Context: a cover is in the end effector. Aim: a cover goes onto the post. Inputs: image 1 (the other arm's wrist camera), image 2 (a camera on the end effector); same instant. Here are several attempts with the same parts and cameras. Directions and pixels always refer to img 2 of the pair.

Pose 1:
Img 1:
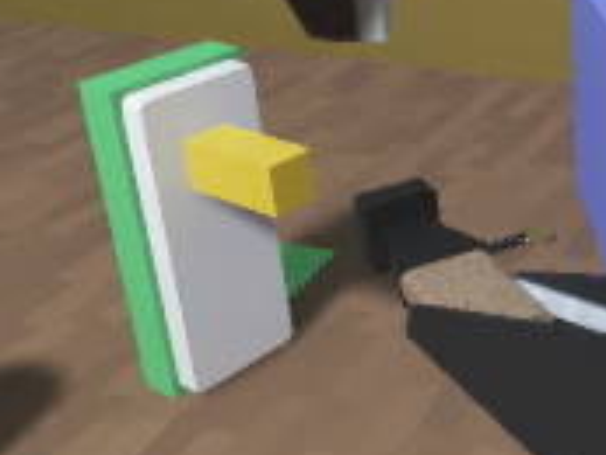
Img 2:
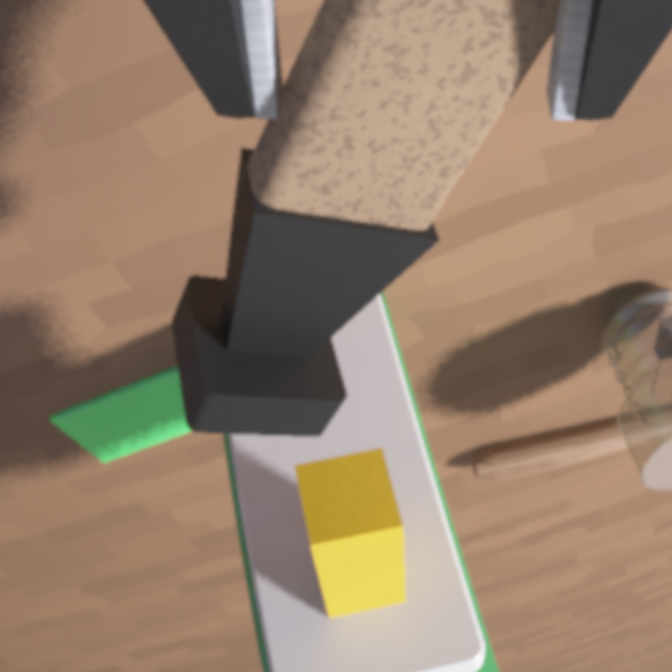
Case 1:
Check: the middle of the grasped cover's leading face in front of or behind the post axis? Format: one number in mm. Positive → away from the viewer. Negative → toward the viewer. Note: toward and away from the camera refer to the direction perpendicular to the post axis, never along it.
8.7
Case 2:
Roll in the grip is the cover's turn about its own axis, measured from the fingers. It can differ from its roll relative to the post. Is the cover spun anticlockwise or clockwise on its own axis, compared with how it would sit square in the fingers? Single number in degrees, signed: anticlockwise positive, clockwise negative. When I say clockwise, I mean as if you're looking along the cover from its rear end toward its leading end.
17.5
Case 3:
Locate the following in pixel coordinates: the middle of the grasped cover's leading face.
(245, 376)
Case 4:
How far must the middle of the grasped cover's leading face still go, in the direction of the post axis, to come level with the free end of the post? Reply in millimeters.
23.1 mm

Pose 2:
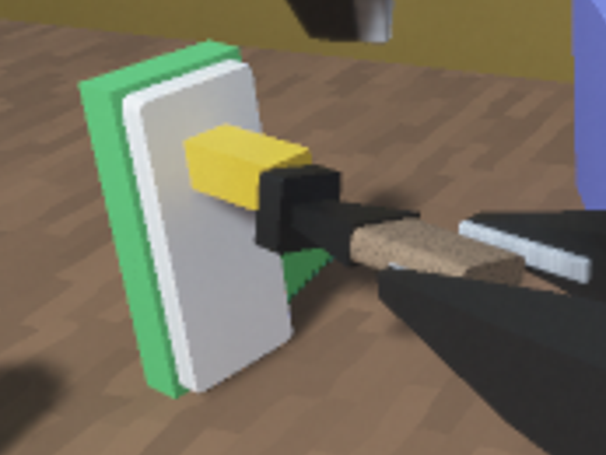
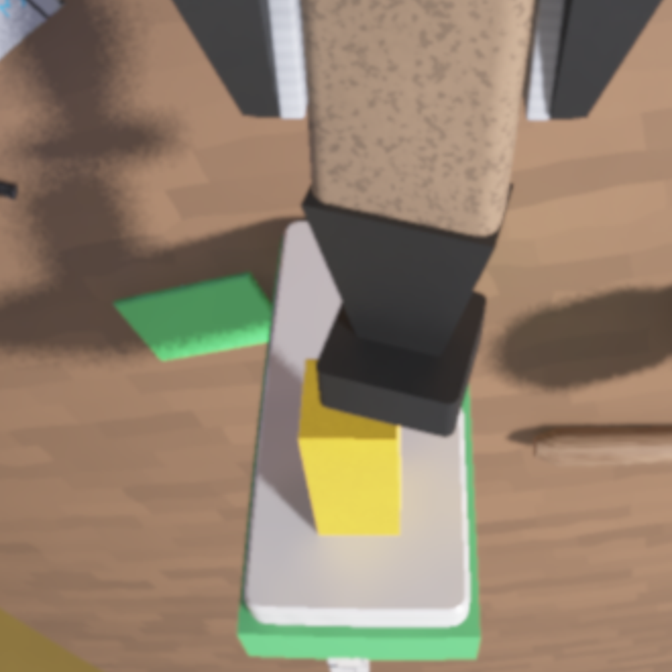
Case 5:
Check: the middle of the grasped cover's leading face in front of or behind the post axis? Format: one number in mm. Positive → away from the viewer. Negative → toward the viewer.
0.6
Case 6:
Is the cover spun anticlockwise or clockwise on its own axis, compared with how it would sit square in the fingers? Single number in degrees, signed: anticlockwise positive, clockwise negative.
-15.2
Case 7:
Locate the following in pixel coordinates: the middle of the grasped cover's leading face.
(402, 368)
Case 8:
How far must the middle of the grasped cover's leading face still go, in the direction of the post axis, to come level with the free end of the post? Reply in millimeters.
5.8 mm
